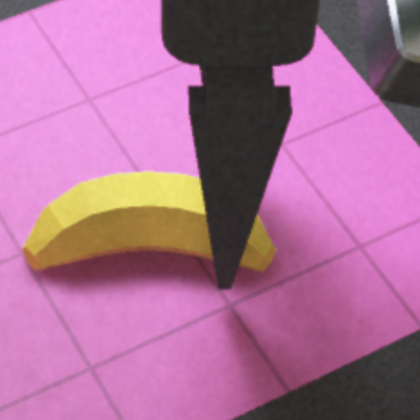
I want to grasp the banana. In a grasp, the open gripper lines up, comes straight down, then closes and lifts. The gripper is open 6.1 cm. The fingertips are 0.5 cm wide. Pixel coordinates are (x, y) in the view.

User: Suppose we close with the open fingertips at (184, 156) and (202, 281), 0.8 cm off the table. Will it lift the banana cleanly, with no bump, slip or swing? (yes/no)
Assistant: yes
